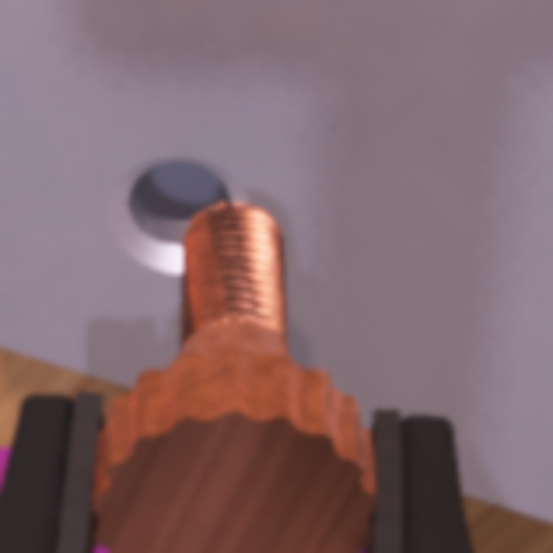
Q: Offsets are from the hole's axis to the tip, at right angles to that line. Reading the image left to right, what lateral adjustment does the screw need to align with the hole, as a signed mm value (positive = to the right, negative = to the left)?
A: -4.3 mm
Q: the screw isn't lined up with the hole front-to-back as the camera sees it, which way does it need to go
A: back, away from the camera
